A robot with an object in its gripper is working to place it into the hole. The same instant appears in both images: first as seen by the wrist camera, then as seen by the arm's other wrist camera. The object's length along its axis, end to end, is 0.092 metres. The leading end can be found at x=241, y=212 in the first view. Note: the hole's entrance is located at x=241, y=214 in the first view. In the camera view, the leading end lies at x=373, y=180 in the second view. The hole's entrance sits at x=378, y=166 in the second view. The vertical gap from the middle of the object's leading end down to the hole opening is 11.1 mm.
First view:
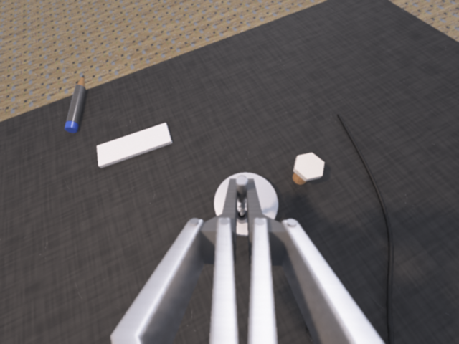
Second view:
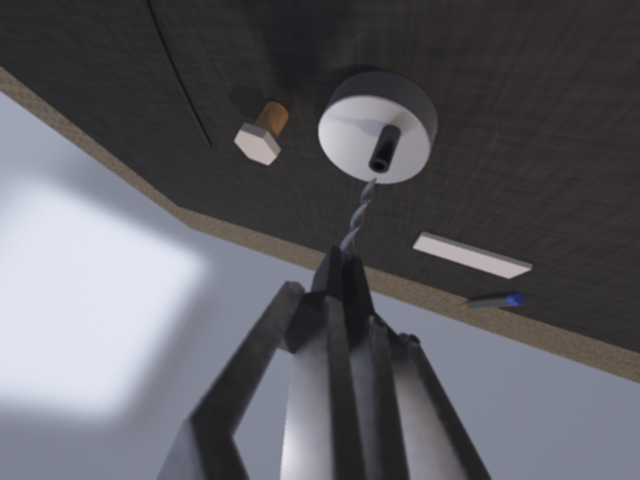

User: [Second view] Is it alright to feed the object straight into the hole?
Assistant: Yes. It's lined up and straight, so guide it straight in.
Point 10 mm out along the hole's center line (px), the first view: x=241, y=212
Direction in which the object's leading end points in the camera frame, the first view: [0.06, 0.42, 0.91]
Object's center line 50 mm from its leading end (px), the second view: x=345, y=251
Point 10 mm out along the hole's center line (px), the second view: x=373, y=179
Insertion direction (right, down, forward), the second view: [0.37, -0.87, 0.33]
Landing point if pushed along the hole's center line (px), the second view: x=378, y=166
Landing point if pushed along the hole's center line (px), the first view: x=241, y=214
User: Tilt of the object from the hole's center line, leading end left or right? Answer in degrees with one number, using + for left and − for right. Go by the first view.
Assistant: +0.3
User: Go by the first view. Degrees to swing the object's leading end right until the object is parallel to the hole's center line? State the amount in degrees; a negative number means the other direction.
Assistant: +0.3
